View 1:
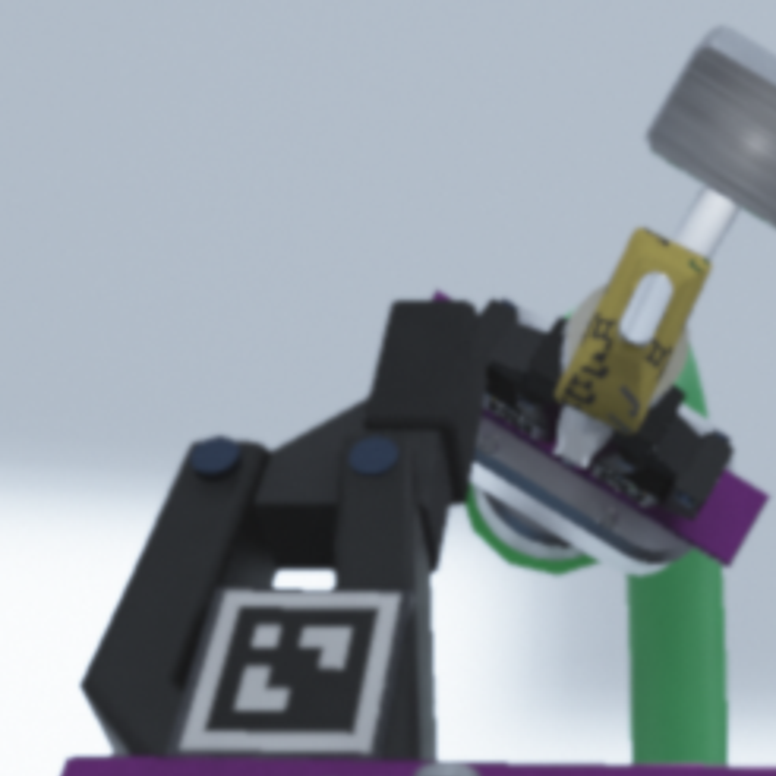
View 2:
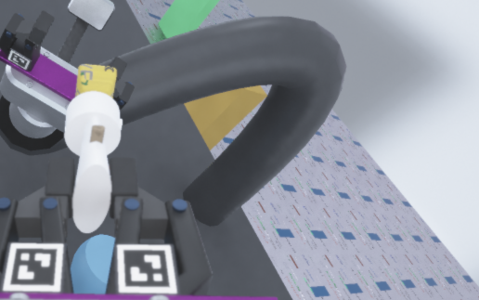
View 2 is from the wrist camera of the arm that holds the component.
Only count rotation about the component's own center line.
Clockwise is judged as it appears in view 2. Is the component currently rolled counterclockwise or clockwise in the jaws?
clockwise

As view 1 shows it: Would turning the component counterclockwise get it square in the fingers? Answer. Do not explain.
no

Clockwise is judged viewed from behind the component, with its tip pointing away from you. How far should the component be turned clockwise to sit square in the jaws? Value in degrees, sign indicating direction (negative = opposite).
-7
